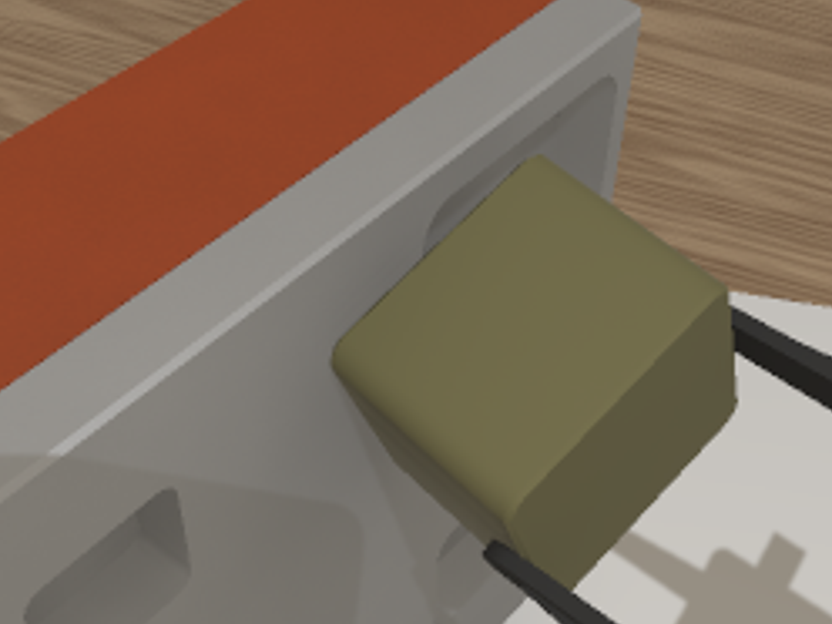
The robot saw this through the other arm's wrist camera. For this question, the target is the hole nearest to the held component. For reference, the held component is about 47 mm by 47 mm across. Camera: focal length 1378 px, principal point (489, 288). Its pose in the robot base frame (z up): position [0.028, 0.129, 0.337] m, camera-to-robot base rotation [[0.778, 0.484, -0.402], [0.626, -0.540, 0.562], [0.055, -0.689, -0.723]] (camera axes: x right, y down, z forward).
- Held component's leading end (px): (464, 315)
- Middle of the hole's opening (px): (517, 248)
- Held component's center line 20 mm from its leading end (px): (551, 387)
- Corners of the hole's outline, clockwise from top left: (424, 216), (621, 62), (589, 272), (418, 428)
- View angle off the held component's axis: 63°
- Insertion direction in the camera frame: [-0.78, -0.48, 0.40]
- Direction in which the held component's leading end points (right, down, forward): [-0.70, -0.55, 0.45]
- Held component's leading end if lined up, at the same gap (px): (532, 257)
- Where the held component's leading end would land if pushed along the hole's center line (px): (448, 306)
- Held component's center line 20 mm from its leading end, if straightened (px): (560, 377)
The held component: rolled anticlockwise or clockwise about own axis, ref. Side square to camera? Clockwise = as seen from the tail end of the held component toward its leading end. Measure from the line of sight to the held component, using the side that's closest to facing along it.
Clockwise
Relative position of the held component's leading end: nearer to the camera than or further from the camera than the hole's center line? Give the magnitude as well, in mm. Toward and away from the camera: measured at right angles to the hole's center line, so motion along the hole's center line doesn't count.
12 mm nearer
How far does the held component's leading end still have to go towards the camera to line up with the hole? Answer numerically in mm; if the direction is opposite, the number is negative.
-12
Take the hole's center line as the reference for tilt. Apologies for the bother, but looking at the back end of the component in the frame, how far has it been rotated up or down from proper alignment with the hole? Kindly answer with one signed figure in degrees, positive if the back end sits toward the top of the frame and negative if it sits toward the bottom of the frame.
-6°
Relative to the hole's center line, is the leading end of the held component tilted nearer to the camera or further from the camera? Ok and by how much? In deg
3° further
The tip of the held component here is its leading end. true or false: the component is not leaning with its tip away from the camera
false
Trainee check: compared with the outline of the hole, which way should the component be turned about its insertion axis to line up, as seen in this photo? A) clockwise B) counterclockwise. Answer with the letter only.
A
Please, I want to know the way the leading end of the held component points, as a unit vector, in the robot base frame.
[-0.99, 0.12, 0.02]
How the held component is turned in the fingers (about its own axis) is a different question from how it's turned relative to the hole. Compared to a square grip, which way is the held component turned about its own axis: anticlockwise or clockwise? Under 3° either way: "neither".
neither
